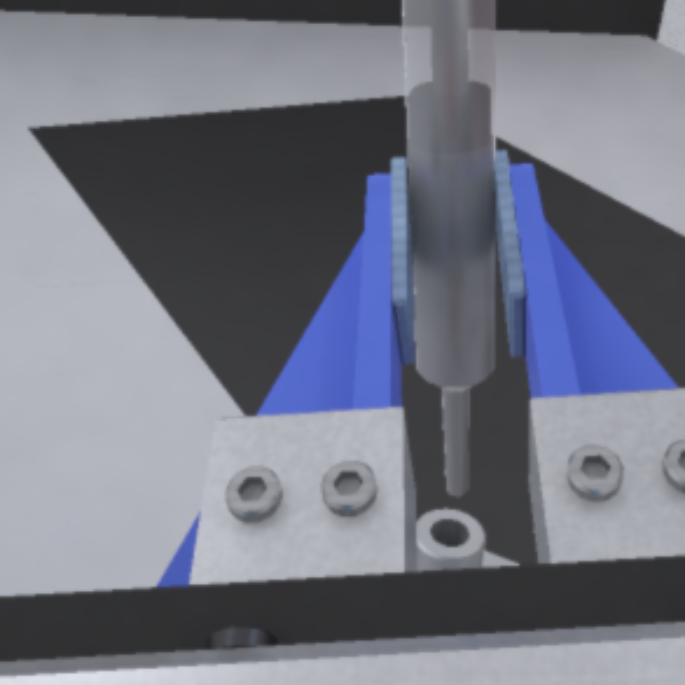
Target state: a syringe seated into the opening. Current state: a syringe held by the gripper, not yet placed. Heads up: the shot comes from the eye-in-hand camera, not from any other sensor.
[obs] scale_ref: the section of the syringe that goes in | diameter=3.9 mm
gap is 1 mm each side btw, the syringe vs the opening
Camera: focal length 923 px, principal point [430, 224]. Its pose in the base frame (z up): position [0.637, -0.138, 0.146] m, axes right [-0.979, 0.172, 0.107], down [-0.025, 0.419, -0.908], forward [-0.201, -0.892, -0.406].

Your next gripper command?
Tilt the syringe's back end 7° right, pivoting on its tip. Shift the syringe 2.0 mm farther from the camera. Then push it straight in.
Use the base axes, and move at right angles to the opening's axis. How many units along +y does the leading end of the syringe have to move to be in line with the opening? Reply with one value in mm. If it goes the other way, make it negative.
-2.0
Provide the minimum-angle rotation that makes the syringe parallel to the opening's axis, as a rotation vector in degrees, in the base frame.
[-1, -8, 0]
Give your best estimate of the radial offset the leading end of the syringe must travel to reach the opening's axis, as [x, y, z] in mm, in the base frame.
[-0.5, -2.0, 0.0]
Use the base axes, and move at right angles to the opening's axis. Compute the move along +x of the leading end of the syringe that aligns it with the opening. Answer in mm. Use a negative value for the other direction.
-0.5
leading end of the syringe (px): [457, 488]
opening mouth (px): [449, 532]
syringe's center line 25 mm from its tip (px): [454, 337]
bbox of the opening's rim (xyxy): [430, 518, 469, 546]
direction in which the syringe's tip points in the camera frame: [0.03, 0.91, 0.42]
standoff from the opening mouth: 9.9 mm
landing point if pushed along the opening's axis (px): [449, 542]
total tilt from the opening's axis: 8°
